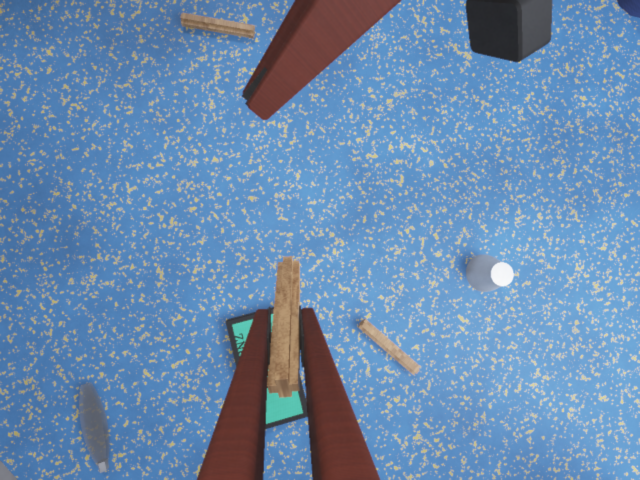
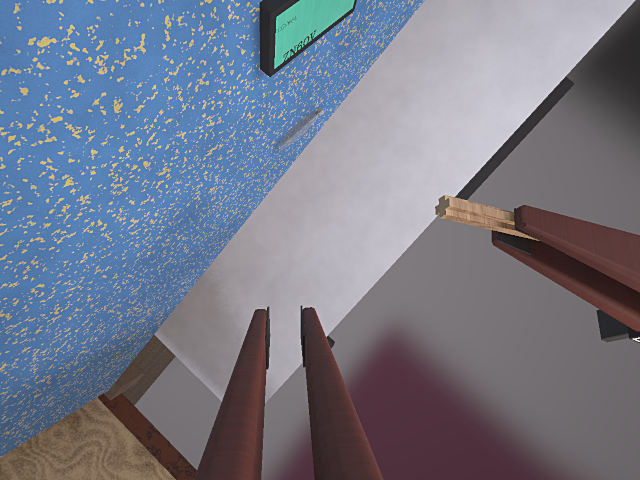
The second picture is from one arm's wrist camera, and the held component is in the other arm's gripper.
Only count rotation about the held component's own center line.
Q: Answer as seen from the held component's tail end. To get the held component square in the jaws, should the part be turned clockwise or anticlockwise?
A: Clockwise

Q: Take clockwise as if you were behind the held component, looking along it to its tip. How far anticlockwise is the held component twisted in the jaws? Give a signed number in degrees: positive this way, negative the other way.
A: 7
